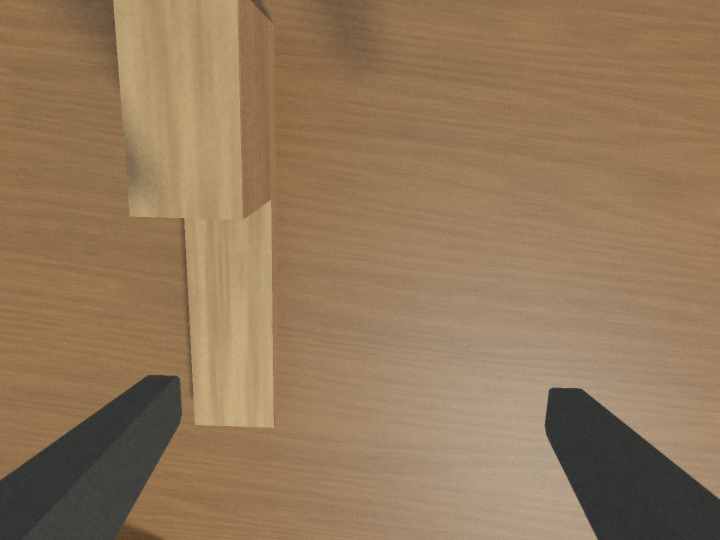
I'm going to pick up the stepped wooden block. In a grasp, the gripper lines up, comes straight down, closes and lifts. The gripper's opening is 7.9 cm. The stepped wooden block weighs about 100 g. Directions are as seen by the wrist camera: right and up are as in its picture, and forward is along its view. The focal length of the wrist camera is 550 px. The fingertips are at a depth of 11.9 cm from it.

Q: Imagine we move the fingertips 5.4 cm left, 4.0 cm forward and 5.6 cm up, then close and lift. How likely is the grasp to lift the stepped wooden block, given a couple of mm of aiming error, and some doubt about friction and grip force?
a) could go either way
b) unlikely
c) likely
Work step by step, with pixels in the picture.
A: Open fingertips: (39, 170) and (311, 178)
Their height above the table: 6.4 cm
Way in: clear.
Between the pads: nothing. They close 0.4 cm short of it.
Answer: b
